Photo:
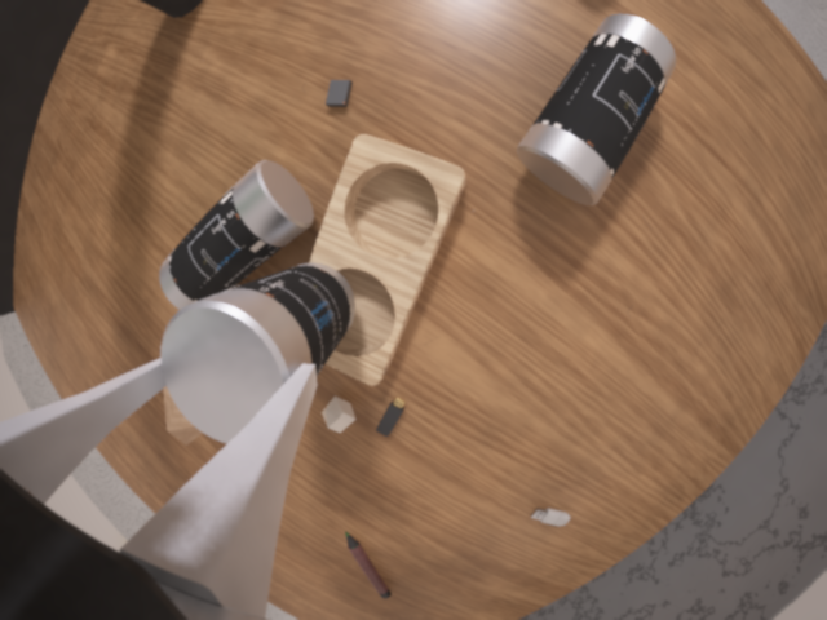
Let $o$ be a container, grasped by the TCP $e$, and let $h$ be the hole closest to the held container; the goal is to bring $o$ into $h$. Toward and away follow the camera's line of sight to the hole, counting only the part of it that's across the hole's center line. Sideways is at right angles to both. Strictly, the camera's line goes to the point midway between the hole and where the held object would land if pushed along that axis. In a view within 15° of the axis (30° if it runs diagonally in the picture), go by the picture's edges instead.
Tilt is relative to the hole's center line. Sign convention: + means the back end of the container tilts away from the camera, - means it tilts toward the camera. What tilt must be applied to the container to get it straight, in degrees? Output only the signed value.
+8

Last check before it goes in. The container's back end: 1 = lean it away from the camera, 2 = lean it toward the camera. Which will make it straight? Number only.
1

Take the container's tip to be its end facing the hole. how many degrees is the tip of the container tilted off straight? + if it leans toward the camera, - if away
-8°

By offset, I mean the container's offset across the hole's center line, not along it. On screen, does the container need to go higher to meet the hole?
No

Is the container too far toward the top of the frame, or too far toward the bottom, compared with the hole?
Too far toward the top

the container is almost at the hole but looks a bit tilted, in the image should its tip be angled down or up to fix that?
its tip should be angled down.

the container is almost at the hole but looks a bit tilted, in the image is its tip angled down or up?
its tip is angled up.

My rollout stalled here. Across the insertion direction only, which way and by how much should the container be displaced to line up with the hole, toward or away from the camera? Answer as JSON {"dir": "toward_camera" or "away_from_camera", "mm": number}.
{"dir": "toward_camera", "mm": 19.3}

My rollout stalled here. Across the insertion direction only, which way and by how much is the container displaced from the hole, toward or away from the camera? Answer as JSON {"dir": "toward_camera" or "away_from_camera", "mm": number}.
{"dir": "away_from_camera", "mm": 19.3}
